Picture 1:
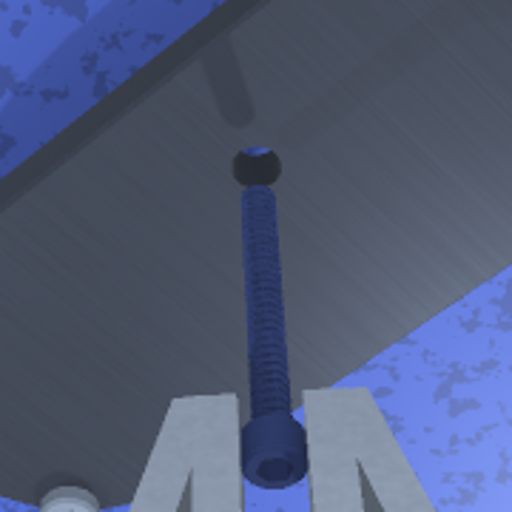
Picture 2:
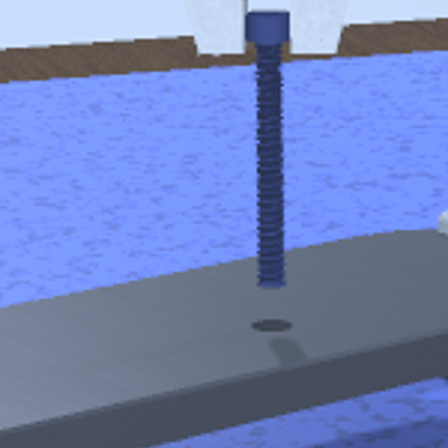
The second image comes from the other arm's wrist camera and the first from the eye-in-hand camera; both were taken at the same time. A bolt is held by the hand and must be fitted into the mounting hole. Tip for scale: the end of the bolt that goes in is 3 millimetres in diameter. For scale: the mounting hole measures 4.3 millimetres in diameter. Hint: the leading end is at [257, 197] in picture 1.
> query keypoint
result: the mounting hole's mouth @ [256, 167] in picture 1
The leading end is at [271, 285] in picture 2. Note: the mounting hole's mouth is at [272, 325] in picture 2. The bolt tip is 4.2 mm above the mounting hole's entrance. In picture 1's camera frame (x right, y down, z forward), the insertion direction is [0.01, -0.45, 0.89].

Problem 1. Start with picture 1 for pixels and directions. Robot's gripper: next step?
Swing the bolt's tail end 5° to the near side, pivoting on its leading end. Then guide it straight in.
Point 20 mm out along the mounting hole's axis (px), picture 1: [264, 326]
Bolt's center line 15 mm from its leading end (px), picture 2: [270, 138]
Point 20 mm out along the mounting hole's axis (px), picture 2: [270, 132]
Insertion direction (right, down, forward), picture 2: [-0.01, 0.97, 0.25]
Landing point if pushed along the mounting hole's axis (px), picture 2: [271, 325]
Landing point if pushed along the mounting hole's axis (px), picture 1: [256, 167]
